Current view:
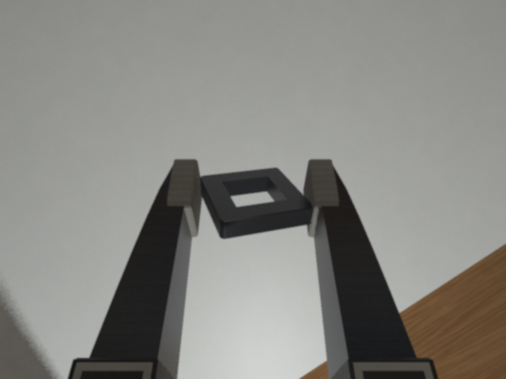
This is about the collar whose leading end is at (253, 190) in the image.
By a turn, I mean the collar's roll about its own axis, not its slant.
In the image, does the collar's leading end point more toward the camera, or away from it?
toward
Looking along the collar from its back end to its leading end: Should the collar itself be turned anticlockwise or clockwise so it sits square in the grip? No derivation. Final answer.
anticlockwise
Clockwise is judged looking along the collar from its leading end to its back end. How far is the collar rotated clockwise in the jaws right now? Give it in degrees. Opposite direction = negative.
-19
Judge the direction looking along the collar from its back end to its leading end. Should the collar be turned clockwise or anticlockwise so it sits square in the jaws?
anticlockwise
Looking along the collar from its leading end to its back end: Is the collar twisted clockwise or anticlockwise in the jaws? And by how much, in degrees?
anticlockwise, 19°
